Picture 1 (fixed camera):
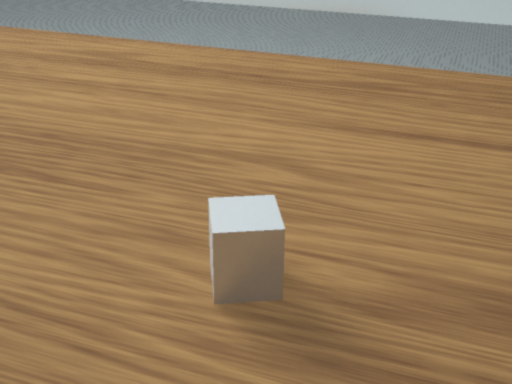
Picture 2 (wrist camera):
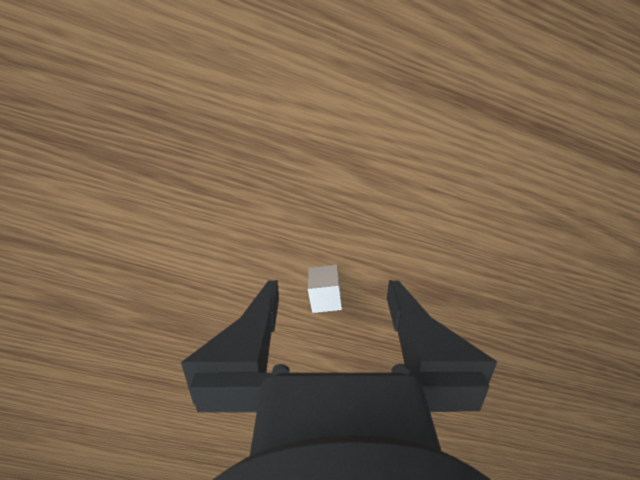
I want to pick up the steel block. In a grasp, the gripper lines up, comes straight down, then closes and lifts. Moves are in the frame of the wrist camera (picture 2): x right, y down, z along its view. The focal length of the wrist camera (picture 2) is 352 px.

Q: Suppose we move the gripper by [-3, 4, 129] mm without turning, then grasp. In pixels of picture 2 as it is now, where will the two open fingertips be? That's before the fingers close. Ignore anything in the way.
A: [294, 271] and [353, 271]

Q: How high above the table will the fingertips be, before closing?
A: 6 mm

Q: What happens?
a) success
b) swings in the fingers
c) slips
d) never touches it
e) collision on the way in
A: a
